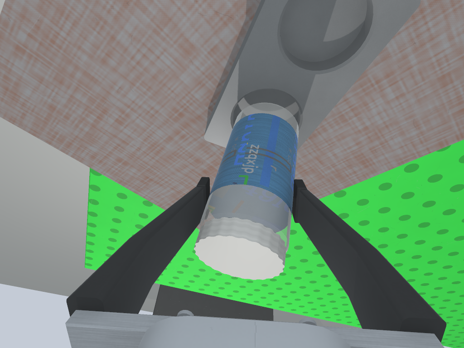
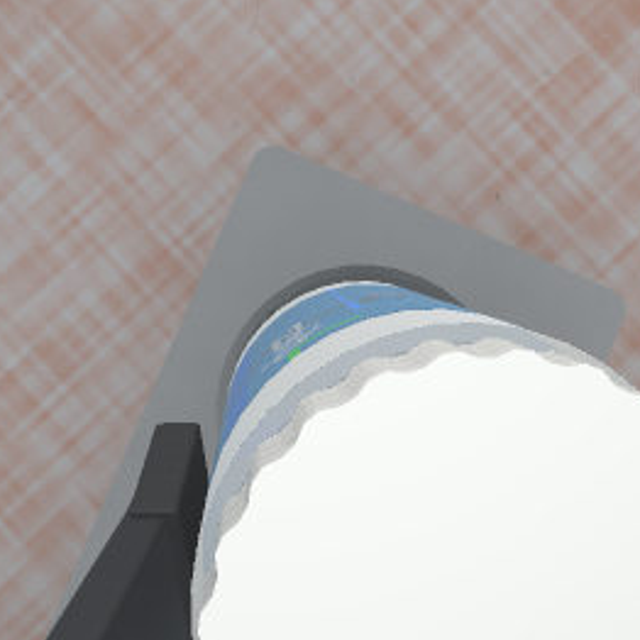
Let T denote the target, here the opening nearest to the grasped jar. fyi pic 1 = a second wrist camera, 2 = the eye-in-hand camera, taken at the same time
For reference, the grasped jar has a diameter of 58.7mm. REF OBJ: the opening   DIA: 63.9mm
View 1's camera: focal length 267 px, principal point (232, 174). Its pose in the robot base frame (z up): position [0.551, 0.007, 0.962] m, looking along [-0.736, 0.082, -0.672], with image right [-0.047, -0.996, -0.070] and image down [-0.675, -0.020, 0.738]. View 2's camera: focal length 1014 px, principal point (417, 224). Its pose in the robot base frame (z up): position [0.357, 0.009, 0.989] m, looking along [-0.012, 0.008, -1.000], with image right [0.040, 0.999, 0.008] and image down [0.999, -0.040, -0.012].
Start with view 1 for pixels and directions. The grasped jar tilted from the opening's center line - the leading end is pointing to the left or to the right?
right

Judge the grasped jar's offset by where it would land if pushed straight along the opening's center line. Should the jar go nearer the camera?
Yes
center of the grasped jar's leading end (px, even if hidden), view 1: (266, 129)
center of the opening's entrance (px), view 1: (266, 121)
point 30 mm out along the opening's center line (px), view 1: (266, 141)
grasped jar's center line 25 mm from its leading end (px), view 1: (262, 146)
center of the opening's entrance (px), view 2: (362, 410)
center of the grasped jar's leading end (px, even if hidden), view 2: (359, 412)
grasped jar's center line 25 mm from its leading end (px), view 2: (372, 434)
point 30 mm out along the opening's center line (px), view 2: (355, 435)
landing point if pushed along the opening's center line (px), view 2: (362, 404)
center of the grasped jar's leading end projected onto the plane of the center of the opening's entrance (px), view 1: (266, 122)

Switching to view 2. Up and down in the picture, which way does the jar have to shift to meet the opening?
Down
